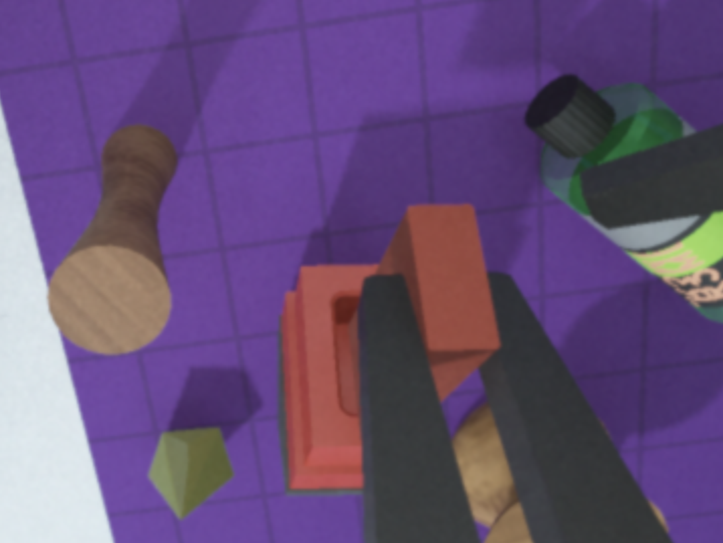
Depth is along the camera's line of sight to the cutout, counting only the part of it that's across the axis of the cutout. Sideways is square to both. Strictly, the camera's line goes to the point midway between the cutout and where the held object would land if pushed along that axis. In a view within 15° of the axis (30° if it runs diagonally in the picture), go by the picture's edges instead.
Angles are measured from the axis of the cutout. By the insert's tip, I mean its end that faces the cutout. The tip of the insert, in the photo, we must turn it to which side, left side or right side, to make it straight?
right
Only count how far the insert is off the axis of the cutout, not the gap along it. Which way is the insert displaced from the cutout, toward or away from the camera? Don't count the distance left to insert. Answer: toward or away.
toward
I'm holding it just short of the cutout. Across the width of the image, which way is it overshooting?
To the right.
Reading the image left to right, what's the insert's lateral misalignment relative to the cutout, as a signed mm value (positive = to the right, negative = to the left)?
+4.0 mm
